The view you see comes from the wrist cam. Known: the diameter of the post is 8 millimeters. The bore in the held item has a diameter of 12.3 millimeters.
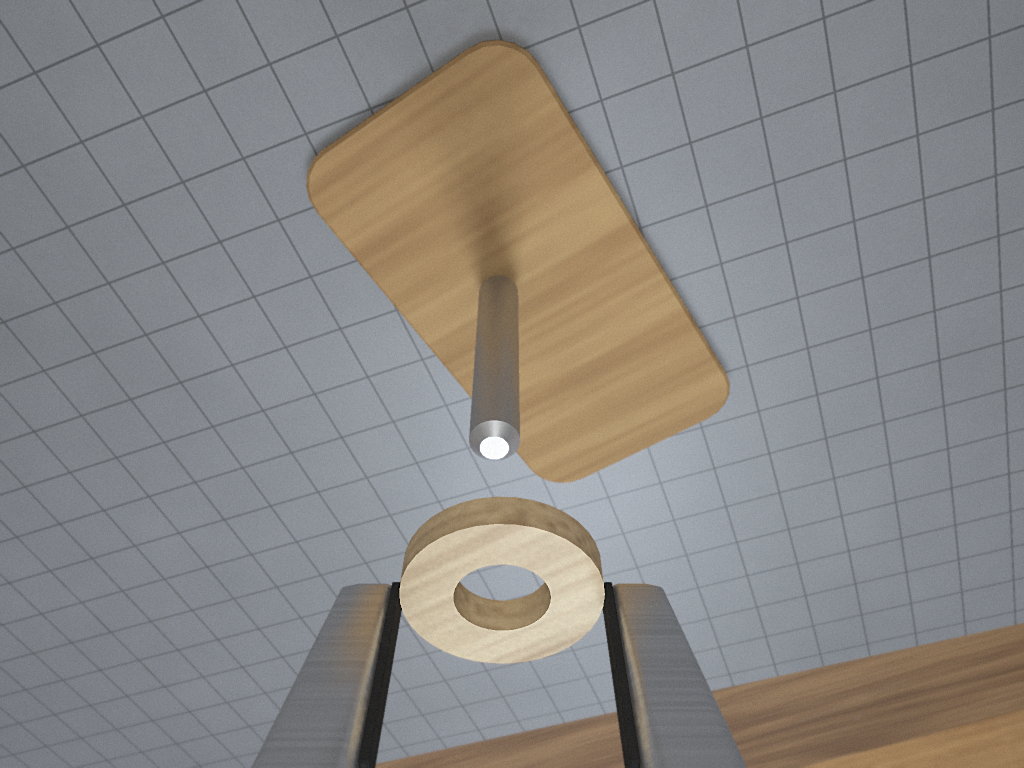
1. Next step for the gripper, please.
It's lined up and straight, so slide it straight on.
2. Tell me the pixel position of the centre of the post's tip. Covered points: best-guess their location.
(494, 448)
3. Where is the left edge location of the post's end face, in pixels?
(480, 447)
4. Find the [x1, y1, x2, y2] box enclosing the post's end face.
[480, 436, 508, 459]
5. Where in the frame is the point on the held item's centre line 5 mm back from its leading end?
(502, 598)
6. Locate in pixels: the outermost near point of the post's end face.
(494, 436)
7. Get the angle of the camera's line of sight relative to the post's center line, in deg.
39
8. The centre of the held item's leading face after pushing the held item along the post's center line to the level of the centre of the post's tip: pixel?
(503, 451)
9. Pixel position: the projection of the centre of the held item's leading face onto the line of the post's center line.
(491, 565)
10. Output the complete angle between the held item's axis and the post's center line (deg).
0
